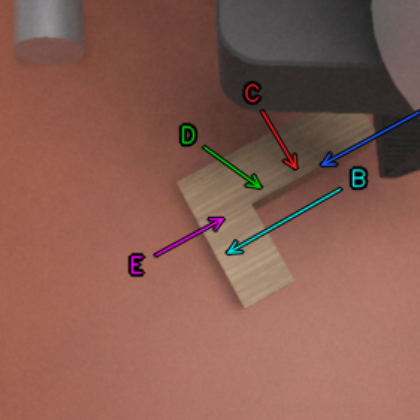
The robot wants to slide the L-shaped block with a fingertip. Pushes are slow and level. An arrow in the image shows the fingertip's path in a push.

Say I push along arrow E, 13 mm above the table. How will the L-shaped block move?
It slides along with almost no turn.
